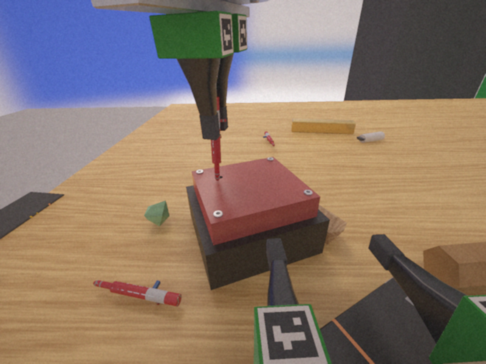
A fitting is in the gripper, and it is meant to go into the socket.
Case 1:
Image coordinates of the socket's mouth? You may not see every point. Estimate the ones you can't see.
[220, 177]
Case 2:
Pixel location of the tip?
[217, 180]
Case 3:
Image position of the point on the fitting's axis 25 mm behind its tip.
[215, 145]
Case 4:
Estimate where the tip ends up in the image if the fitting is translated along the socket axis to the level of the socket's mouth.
[217, 181]
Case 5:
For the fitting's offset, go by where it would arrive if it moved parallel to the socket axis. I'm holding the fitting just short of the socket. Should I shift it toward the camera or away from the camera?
I should shift it away from the camera.
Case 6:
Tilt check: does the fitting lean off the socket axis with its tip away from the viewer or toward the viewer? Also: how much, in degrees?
toward, 5°
